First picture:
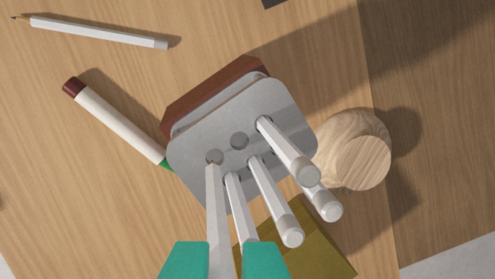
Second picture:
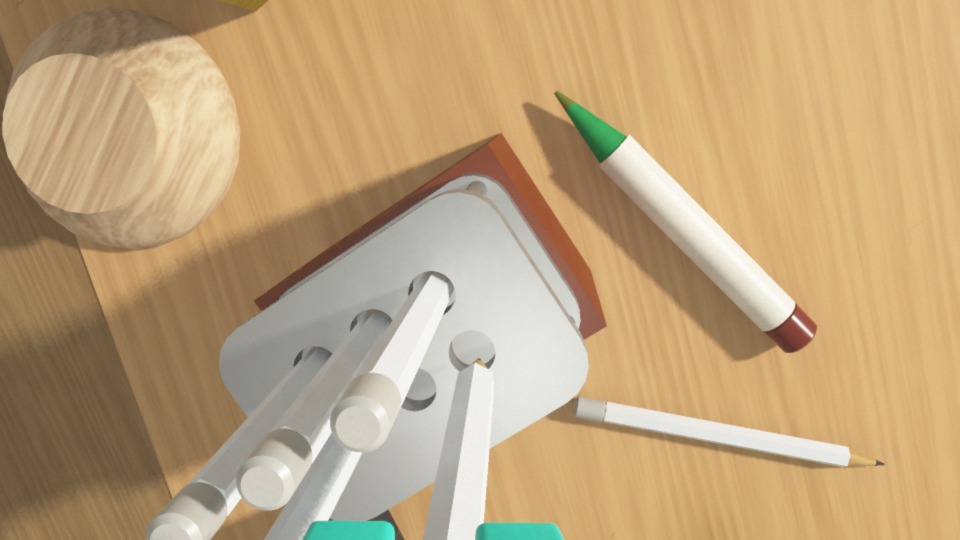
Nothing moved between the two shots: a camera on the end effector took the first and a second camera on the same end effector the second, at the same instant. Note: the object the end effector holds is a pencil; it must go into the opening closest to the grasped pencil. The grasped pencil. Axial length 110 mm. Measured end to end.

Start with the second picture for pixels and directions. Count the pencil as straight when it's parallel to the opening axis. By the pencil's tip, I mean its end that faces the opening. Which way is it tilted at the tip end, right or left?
left
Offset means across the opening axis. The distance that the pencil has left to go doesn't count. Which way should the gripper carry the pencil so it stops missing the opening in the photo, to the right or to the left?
It should carry it to the left.
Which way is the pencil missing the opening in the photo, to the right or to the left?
It's missing it to the right.
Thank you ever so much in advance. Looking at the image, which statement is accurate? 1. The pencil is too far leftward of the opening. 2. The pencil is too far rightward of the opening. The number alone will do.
2
